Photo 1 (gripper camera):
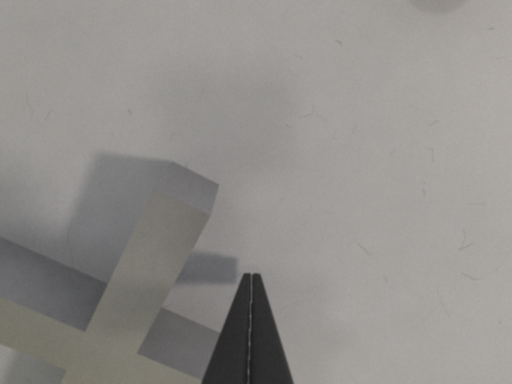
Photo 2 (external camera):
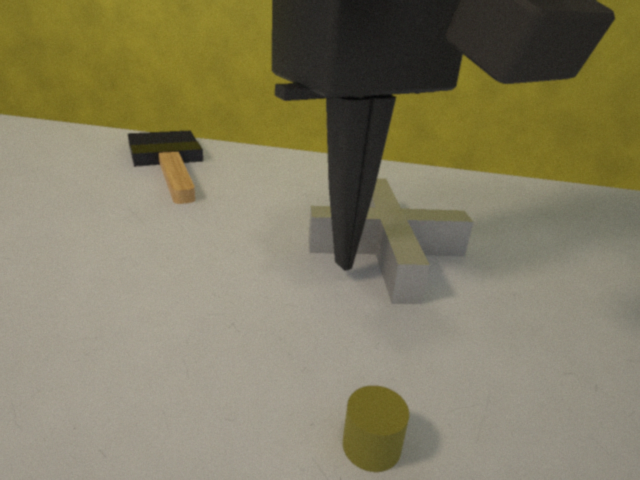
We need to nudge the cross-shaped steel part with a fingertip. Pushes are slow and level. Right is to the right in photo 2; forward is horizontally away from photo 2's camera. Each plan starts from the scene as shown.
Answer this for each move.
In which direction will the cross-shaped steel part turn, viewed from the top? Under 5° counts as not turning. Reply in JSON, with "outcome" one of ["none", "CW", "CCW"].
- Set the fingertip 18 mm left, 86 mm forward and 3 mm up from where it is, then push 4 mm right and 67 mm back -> {"outcome": "CCW"}
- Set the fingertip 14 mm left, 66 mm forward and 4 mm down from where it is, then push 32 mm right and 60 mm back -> {"outcome": "CCW"}
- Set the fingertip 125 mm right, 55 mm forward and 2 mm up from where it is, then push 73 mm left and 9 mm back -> {"outcome": "none"}
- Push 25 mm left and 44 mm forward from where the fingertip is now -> {"outcome": "CW"}
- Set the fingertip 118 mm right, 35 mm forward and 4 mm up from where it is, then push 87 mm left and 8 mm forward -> {"outcome": "none"}
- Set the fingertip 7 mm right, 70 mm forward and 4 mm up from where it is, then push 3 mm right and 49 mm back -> {"outcome": "CCW"}
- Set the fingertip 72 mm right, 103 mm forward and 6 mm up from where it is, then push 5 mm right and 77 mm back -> {"outcome": "CW"}
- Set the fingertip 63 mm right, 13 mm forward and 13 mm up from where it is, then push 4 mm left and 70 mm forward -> {"outcome": "CCW"}
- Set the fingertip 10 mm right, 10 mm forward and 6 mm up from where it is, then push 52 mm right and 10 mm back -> {"outcome": "CCW"}
